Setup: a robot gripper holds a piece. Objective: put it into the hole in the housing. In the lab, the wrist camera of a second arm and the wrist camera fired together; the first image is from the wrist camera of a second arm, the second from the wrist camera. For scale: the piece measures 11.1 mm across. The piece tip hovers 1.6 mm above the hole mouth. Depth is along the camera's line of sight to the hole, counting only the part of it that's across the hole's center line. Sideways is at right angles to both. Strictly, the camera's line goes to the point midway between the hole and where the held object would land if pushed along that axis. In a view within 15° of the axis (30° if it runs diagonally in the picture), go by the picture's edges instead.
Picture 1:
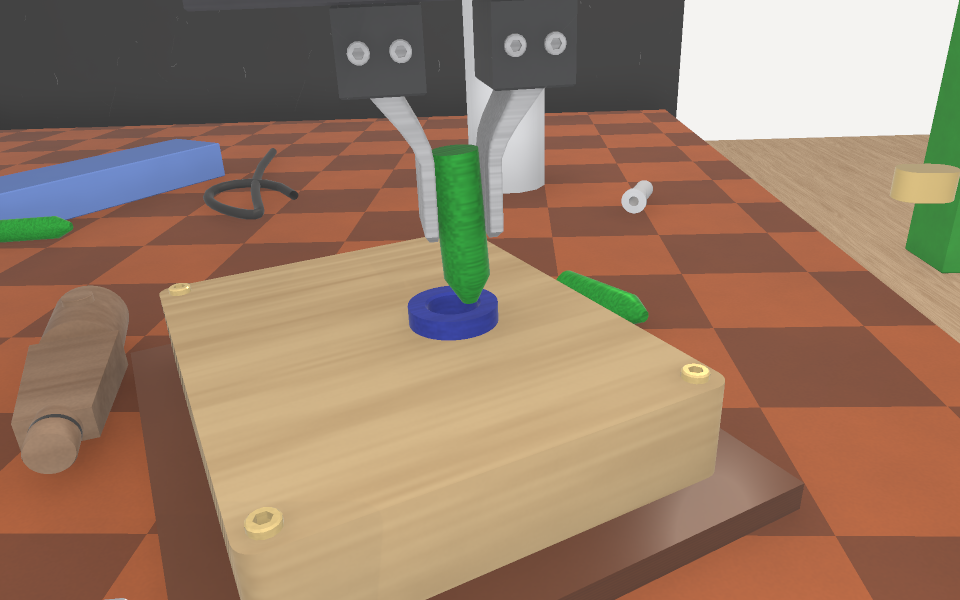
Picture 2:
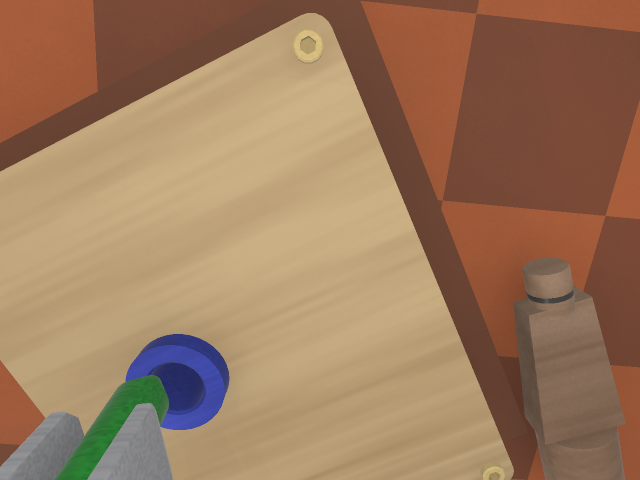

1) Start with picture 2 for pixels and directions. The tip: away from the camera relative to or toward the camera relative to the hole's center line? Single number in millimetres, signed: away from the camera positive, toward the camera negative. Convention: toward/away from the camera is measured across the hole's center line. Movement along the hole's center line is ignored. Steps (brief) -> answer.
Picture 2: tip at (152,382), hole at (175,389)
Picture 1: tip at (469,300), hole at (452,302)
Let g be the gap along the axis, d the offset away from picture 2's camera, and s the offset to the right in picture 2
s ≈ -5.1 mm
In picture 2 it looks 0.7 mm out along the axis: 0.64 g + 0.76 d + 0.03 s = 0.7
In picture 1 it looks 0.3 mm out along the axis: 0.92 g + 0.34 d + 0.22 s = 0.3
Solving: g = 1.6 mm, d = -0.3 mm
=> -0.3

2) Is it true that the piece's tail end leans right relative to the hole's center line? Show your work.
Tip at (152,382)
10 mm back along its center line: (134,413)
If it were straight, that would be at (131,414)
The difference has a component of 2.4 px right
At about 5.21 px/mm, that's 2.4 / 5.21 = 0.5 mm
Its tail end leans asin(0.5 / 10) = 3° that way, so its tip points left
=> yes
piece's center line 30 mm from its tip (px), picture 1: (456,179)
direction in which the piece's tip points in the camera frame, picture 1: [0.09, 0.91, 0.41]
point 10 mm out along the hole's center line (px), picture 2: (158,420)
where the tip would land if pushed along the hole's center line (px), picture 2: (155,378)
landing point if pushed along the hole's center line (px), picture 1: (470,306)

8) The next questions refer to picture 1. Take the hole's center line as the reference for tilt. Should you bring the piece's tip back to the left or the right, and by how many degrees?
The left, 3°
